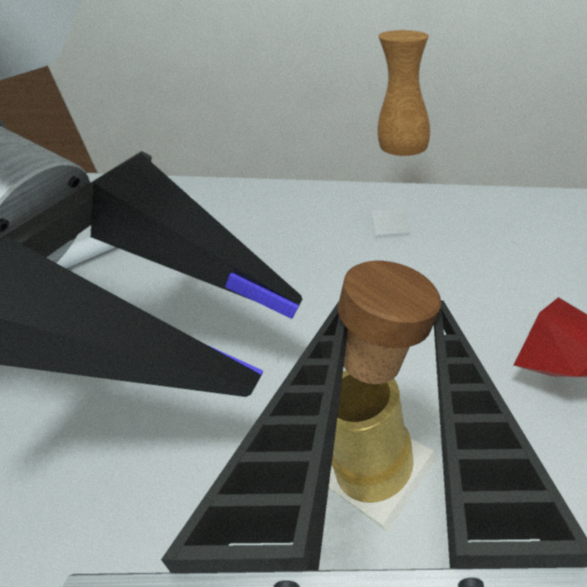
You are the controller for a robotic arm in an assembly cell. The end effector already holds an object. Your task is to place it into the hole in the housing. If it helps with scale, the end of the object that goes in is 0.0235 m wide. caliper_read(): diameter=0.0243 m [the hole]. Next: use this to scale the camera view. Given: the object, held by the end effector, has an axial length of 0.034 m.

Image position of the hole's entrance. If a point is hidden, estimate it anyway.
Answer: (359,395)
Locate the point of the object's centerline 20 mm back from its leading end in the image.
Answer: (384,319)
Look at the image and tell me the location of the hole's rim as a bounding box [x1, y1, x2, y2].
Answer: [328, 372, 390, 421]
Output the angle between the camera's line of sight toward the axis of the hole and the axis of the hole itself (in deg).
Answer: 40°
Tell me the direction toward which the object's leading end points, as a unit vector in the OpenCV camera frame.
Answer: [-0.27, 0.82, 0.51]
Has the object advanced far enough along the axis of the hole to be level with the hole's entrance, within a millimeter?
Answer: No
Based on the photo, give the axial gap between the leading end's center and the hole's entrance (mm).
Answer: 19.5 mm
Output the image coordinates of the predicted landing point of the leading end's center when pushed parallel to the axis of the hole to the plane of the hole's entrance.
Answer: (377,395)
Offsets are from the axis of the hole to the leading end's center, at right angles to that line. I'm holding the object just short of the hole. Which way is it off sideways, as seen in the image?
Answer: Right.
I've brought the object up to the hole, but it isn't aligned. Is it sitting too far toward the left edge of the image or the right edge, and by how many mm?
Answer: The right edge, 6.9 mm
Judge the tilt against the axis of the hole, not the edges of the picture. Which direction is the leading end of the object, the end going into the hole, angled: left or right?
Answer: left
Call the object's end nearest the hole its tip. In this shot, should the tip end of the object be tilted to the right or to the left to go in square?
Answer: It should be tilted to the right.
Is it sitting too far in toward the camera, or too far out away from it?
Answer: Too far in toward the camera
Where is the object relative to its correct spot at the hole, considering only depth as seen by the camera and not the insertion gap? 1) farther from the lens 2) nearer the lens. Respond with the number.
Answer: 2
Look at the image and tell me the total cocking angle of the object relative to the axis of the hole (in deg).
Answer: 20°
